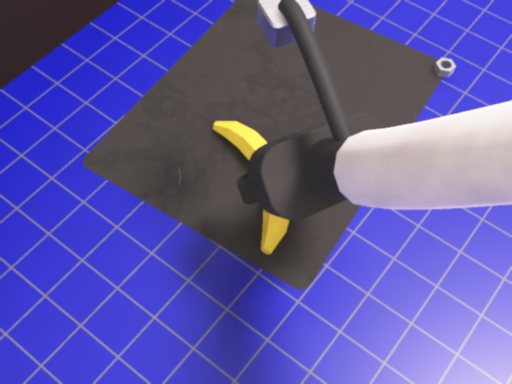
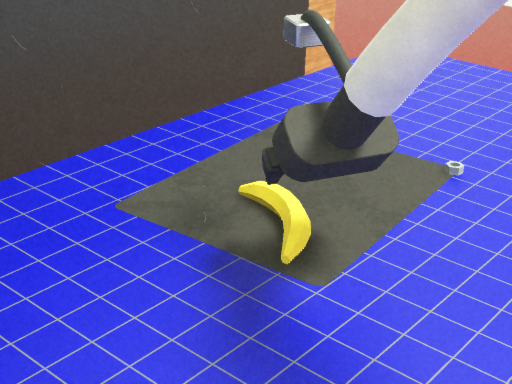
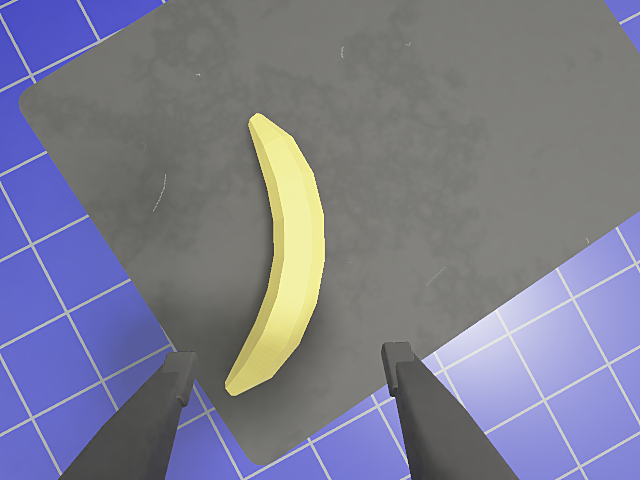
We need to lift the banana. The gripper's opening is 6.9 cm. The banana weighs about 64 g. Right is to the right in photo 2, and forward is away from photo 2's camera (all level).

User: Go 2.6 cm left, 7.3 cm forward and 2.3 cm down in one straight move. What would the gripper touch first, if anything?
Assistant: Nothing
